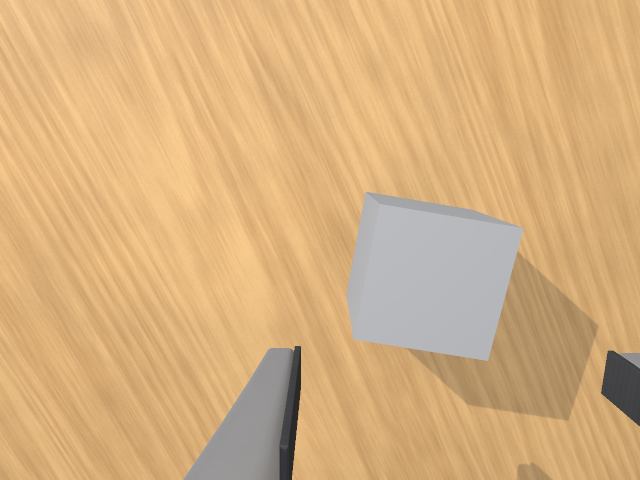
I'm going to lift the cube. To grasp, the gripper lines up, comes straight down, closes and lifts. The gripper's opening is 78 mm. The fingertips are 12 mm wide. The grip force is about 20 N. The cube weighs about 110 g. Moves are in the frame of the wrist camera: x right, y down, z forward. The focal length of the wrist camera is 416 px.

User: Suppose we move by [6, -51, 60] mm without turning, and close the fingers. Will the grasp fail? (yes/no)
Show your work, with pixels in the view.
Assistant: Open fingertips: [323, 194] and [517, 197]
Their height above the table: 19 mm
Way in: clear.
The fingers overlap it by 30 mm from their tips.
They meet a corner or a slope.
That's too steep for friction to hold.
Answer: yes
